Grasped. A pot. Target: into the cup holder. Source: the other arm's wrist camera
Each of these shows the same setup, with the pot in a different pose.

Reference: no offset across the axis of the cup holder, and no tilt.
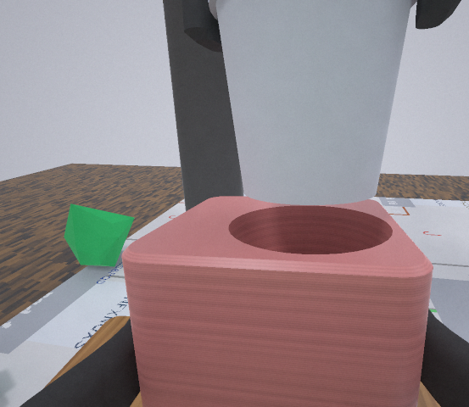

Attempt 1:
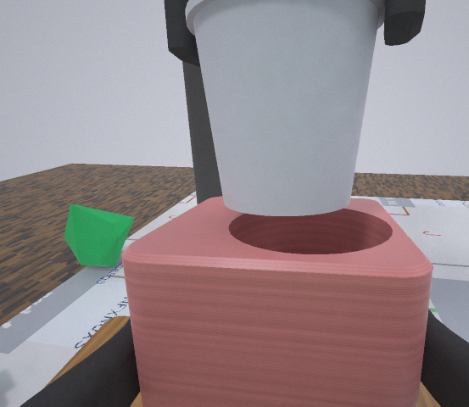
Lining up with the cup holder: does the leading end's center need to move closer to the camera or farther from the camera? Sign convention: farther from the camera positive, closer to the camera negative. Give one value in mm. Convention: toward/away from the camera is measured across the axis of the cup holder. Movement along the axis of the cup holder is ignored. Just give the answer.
-2.0
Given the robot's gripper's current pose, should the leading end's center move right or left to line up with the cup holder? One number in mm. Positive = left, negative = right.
-5.7
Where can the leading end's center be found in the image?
(286, 199)
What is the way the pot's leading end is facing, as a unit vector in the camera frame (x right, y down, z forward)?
[0.02, 0.97, 0.22]

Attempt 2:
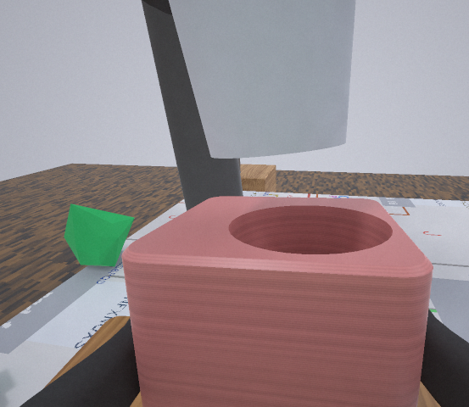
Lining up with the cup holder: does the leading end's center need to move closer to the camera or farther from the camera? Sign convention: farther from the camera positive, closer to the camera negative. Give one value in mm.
0.6
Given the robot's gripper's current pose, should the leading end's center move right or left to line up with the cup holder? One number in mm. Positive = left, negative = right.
-7.7
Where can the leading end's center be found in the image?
(277, 148)
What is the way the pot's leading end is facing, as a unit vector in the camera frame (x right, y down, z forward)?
[0.10, 0.96, 0.25]

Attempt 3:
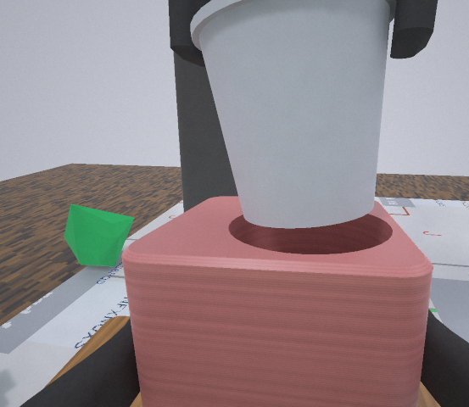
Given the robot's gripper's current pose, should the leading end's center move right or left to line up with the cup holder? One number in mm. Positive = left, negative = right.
-0.3
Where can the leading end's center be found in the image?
(306, 207)
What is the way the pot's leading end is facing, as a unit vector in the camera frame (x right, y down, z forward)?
[0.11, 0.97, 0.22]

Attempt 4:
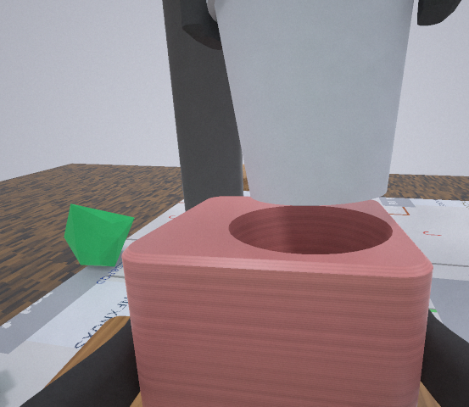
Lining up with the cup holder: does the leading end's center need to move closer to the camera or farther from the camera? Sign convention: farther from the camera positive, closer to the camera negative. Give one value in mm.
1.8
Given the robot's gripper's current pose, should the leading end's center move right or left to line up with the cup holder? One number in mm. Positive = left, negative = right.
2.0
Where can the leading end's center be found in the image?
(316, 190)
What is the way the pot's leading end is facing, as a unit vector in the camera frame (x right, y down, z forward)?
[0.06, 0.98, 0.21]

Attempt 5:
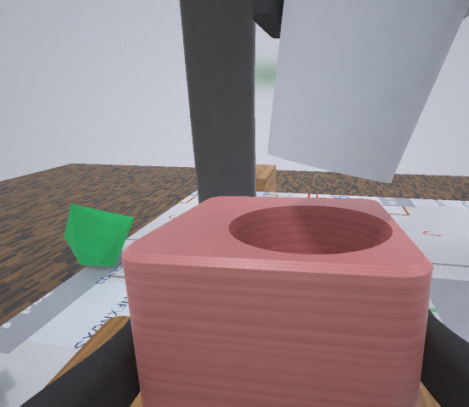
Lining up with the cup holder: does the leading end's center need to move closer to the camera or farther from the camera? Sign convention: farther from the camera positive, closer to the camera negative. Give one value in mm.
-5.5
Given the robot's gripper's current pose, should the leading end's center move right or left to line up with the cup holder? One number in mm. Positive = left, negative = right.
4.8
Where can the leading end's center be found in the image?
(327, 167)
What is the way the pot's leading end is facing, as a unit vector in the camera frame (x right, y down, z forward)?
[-0.22, 0.95, 0.20]

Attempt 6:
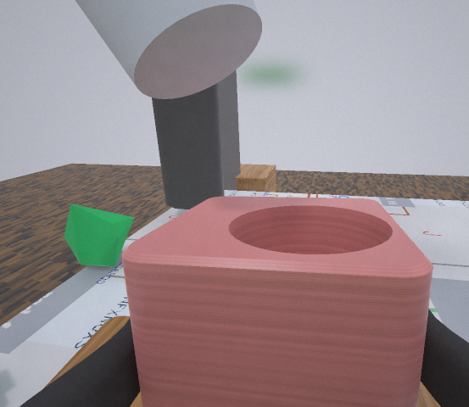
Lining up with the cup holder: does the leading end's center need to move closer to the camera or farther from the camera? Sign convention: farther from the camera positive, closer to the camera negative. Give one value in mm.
-3.0
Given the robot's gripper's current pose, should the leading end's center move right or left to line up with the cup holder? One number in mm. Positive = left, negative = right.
-25.5
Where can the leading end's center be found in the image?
(201, 59)
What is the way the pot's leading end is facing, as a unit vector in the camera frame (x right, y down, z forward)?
[0.48, 0.88, 0.03]

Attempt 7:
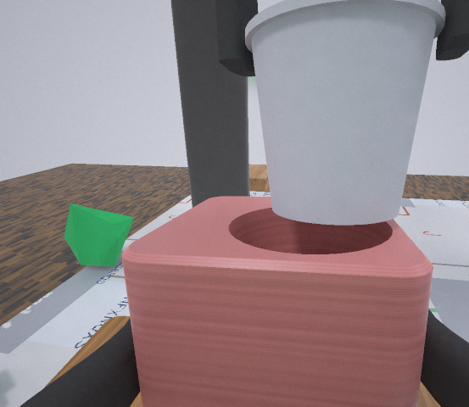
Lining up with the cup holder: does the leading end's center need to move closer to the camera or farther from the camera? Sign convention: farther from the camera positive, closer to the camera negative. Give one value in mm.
-4.3
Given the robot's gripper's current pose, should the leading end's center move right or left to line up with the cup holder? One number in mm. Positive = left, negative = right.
6.5
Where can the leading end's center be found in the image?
(333, 208)
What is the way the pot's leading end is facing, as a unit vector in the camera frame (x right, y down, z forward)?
[0.01, 0.98, 0.20]
